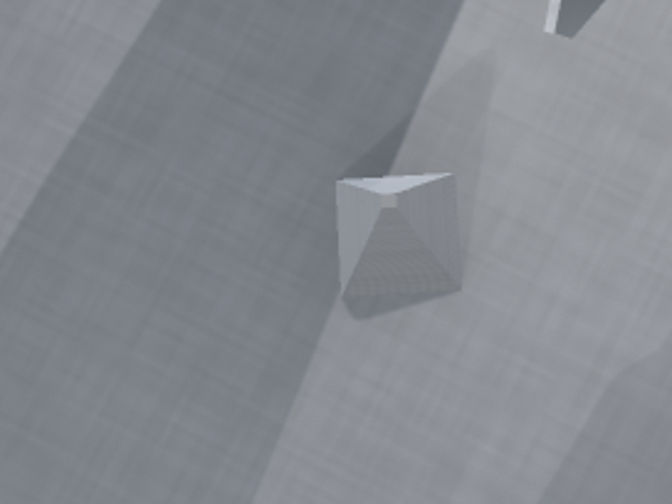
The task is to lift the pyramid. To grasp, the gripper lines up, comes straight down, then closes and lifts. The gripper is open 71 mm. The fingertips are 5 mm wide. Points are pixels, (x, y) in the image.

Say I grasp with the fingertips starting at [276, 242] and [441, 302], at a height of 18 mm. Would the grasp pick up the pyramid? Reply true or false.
false
